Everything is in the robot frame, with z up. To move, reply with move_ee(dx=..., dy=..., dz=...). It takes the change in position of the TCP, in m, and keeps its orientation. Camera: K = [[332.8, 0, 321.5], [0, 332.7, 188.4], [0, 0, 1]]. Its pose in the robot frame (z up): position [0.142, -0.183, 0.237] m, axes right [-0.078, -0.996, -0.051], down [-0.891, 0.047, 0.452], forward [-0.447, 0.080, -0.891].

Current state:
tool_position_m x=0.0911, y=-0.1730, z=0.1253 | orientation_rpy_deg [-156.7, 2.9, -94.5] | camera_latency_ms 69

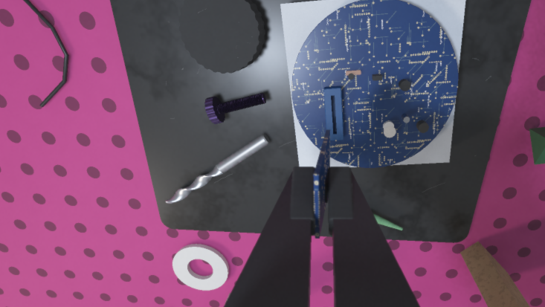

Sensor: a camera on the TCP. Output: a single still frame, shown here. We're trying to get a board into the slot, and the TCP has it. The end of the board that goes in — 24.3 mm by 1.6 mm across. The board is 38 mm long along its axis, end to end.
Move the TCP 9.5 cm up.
move_ee(dx=0.0000, dy=0.0000, dz=0.0950)
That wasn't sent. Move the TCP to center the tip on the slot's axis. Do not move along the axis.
move_ee(dx=-0.0038, dy=-0.0006, dz=0.0000)
